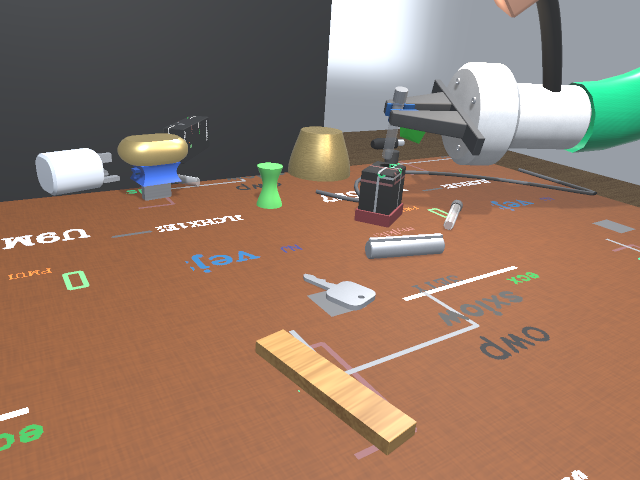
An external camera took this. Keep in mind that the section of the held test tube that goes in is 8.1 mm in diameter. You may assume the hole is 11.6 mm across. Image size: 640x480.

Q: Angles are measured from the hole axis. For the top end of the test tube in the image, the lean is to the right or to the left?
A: right
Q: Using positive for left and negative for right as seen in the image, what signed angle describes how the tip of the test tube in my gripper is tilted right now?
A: 5°
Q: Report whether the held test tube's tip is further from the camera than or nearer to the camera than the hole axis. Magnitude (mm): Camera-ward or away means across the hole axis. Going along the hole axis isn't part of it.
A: Hard to tell from this view: probably between 2.0 mm nearer and 13.0 mm further. A closer look or another angle would help.
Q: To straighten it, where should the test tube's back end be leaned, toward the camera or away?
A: It should be leaned away from the camera.
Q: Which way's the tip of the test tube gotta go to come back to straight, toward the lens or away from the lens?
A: Toward
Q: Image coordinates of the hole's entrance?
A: [386, 165]
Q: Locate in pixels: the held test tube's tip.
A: [386, 157]
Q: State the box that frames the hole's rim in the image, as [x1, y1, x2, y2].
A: [379, 163, 393, 167]
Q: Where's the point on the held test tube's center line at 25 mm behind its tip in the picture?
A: [392, 130]
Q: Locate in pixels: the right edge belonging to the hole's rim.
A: [393, 166]
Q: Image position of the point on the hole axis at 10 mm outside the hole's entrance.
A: [387, 153]
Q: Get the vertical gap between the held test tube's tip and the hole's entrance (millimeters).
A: 6.7
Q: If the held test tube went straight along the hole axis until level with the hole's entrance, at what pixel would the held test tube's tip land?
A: [385, 164]
